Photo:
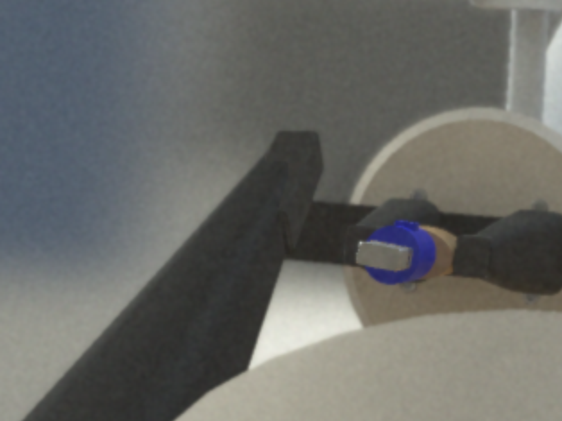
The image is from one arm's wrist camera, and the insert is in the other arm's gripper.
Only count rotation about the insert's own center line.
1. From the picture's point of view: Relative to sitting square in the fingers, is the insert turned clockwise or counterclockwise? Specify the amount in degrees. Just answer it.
Clockwise, 5°
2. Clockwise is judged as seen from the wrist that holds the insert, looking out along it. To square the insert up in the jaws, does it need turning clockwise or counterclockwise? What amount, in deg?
Clockwise, 5°
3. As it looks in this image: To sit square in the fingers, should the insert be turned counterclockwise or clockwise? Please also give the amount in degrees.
Counterclockwise, 5°
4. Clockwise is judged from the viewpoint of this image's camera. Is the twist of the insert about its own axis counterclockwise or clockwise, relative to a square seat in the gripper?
Clockwise
